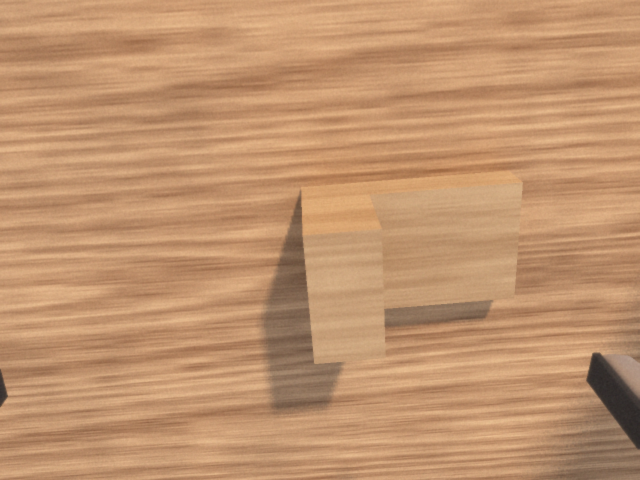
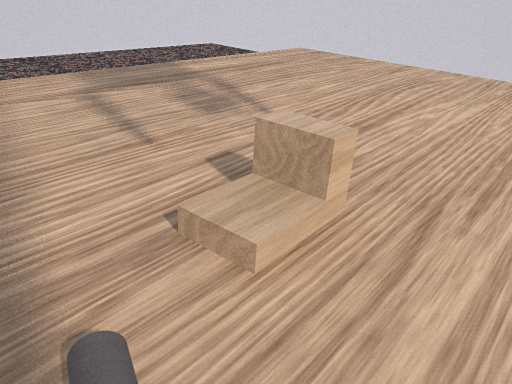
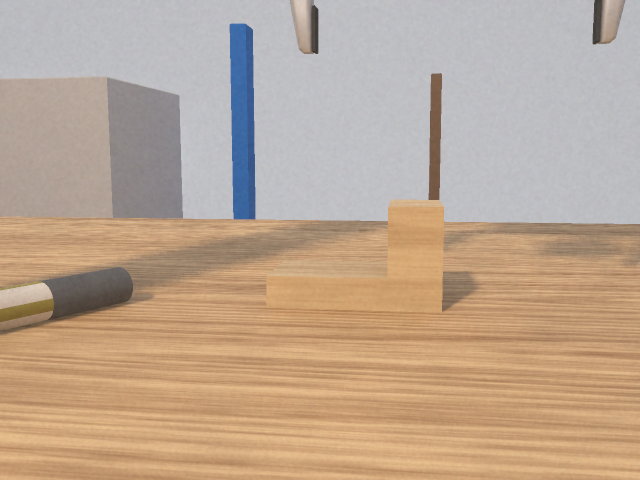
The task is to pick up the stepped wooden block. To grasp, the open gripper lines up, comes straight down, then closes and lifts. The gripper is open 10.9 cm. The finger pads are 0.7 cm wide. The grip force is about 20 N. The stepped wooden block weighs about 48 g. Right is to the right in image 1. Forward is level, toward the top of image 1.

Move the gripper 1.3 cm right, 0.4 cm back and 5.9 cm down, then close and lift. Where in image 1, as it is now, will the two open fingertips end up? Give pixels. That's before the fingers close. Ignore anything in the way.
(153, 261) and (533, 254)

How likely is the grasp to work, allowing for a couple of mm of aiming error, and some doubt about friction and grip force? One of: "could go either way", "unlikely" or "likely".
unlikely

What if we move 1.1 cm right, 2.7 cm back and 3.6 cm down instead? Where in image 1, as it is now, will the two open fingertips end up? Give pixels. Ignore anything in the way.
(137, 379) and (547, 369)

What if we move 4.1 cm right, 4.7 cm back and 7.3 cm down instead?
(261, 358) and (580, 350)

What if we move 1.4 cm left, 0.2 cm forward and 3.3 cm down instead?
(9, 286) and (469, 277)
